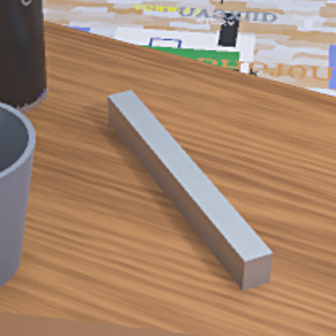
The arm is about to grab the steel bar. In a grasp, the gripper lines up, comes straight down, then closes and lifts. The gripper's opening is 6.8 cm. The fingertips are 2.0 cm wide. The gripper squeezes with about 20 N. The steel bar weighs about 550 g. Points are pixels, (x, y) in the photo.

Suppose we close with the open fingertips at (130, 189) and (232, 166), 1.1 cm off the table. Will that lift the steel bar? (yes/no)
yes
